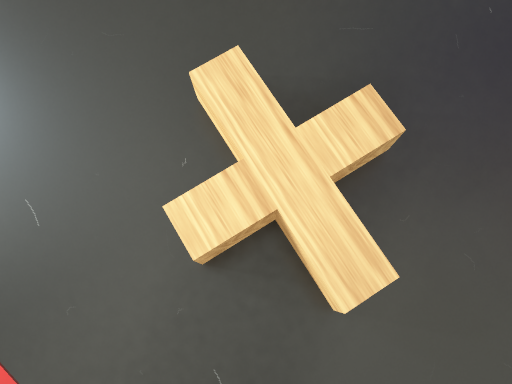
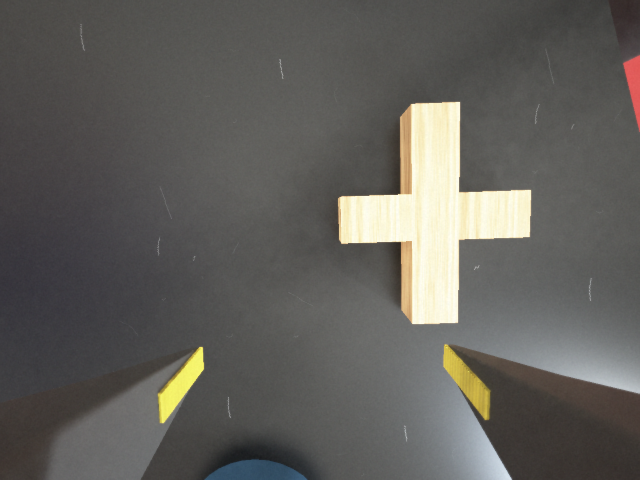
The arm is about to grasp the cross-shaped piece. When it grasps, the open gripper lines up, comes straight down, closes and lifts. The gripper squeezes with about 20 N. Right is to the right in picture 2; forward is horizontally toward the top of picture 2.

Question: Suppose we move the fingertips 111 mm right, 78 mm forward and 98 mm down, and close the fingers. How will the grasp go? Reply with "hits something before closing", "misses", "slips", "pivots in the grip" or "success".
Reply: hits something before closing

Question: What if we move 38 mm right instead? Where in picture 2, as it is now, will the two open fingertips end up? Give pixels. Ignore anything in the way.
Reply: [309, 358] and [550, 355]

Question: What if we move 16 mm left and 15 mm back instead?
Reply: [160, 396] and [397, 394]

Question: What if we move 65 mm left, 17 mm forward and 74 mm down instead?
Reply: [139, 269] and [283, 267]

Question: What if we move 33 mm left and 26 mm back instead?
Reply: [115, 427] and [349, 424]

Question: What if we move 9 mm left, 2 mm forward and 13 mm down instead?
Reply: [192, 337] and [407, 335]

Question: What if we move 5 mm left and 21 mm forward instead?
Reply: [186, 298] and [431, 295]

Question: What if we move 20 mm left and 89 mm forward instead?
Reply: [132, 98] and [392, 94]

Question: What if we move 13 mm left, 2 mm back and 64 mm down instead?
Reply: [224, 306] and [375, 304]
